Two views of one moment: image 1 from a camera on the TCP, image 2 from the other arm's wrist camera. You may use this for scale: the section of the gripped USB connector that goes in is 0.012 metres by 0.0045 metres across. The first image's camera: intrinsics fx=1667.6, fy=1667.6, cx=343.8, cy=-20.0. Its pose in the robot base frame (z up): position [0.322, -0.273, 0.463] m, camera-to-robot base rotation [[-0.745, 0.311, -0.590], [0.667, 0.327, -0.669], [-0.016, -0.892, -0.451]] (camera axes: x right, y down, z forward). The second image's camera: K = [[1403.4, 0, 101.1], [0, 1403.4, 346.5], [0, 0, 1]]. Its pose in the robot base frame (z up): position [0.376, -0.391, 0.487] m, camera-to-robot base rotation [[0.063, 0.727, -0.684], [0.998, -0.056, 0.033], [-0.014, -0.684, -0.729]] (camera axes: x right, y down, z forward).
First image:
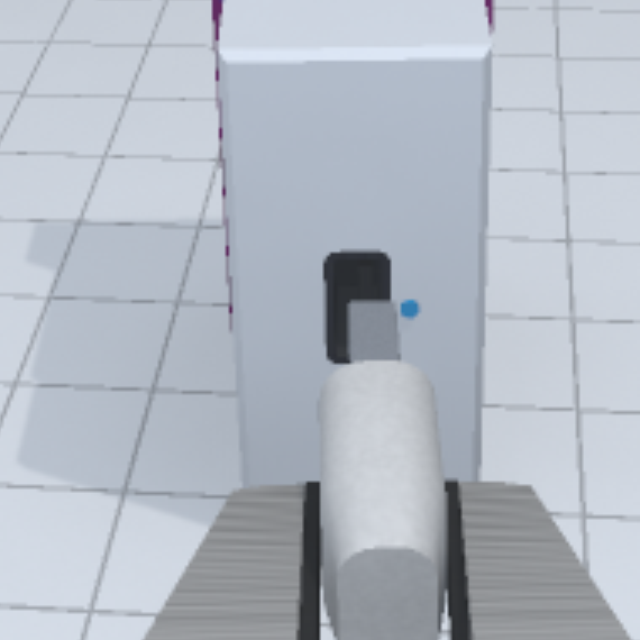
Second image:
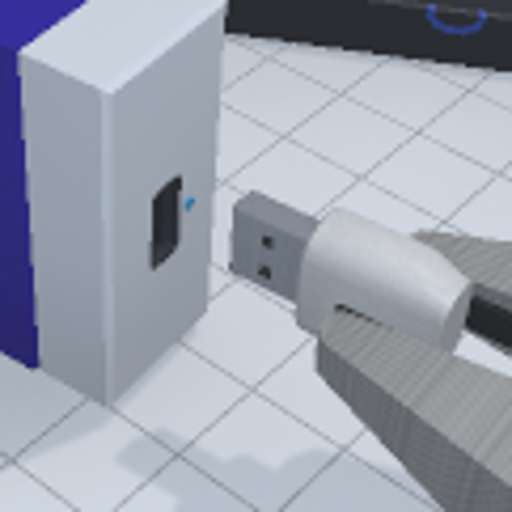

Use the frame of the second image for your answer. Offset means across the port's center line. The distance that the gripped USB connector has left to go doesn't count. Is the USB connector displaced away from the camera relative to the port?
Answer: No
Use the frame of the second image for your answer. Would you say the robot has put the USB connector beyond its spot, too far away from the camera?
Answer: No
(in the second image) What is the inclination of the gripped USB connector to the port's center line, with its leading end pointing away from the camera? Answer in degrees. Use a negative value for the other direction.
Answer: -1
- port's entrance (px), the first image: (357, 308)
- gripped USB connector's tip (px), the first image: (372, 350)
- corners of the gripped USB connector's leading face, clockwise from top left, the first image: (347, 300), (395, 299), (397, 399), (350, 400)
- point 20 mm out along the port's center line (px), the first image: (360, 446)
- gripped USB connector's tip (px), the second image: (239, 230)
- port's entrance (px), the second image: (165, 223)
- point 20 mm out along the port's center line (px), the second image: (287, 283)
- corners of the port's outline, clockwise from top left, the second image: (155, 198), (177, 179), (175, 246), (154, 265)
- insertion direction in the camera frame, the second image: [-0.79, -0.44, 0.43]
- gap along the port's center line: 11.2 mm
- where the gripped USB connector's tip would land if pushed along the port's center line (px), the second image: (171, 197)
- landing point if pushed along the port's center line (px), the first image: (370, 278)
